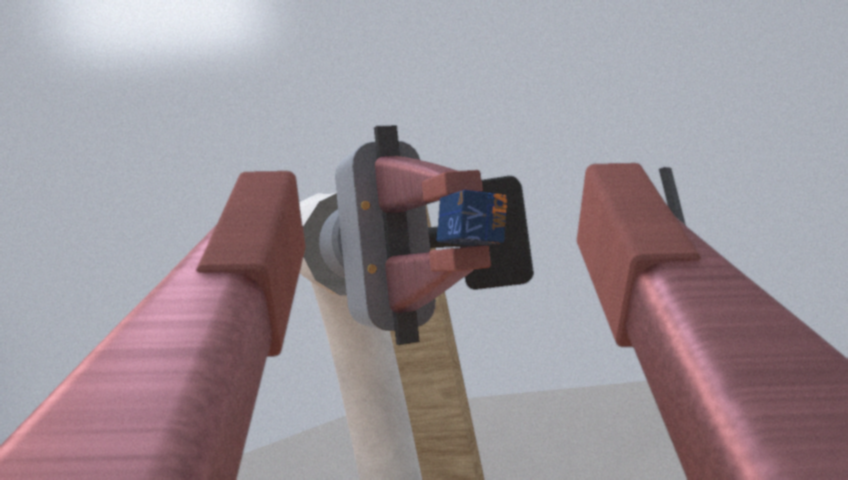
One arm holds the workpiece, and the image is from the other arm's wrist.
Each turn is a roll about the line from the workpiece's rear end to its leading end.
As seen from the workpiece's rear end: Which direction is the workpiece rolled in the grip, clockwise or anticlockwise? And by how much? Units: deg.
11° anticlockwise
